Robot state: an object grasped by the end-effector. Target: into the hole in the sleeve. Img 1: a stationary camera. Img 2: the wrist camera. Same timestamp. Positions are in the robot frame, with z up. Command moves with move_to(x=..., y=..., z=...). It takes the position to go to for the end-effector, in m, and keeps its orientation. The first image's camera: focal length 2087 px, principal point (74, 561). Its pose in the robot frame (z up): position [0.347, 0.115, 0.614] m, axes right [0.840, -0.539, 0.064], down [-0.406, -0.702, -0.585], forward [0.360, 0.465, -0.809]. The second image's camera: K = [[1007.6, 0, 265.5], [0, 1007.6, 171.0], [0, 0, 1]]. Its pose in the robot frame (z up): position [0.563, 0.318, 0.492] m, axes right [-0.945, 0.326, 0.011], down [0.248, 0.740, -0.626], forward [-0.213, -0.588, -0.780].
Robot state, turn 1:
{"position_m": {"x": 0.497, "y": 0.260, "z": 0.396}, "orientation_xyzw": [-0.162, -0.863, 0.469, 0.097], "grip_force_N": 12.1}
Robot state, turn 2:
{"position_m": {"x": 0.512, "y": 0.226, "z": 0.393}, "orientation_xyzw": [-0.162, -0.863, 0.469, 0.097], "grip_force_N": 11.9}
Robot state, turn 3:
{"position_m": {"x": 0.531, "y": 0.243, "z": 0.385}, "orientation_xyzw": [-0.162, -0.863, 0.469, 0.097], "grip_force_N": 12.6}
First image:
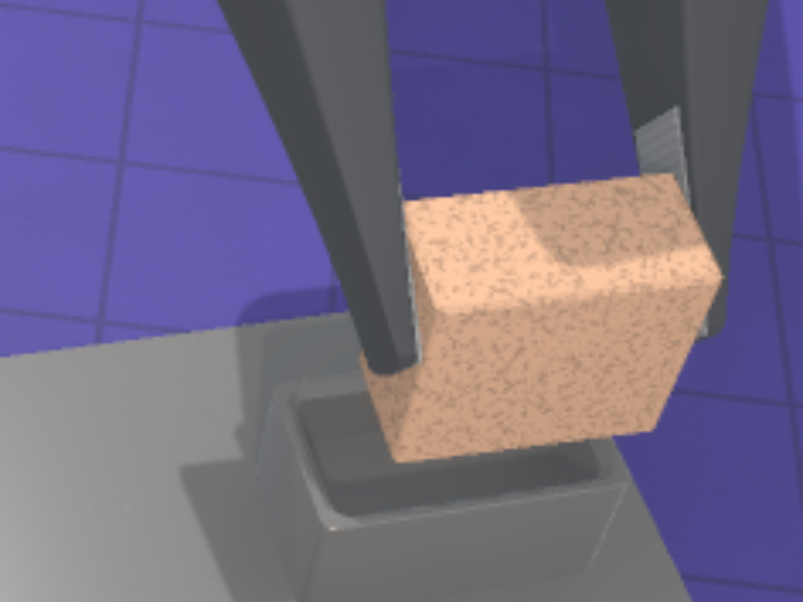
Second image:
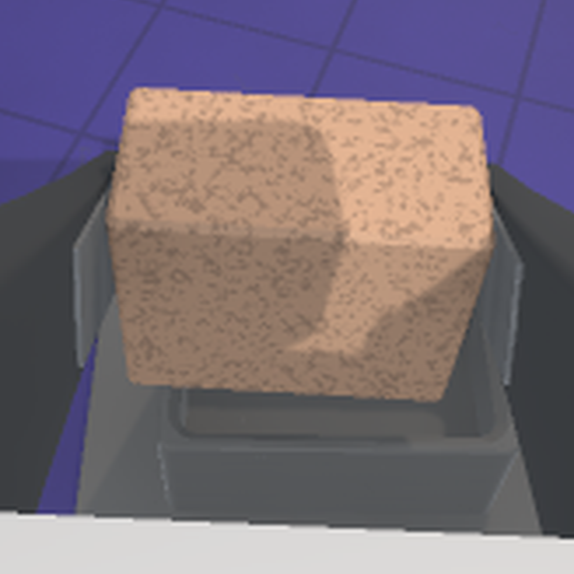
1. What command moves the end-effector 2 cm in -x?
move_to(x=0.511, y=0.243, z=0.385)
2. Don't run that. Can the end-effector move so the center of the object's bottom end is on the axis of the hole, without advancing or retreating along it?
move_to(x=0.524, y=0.246, z=0.385)
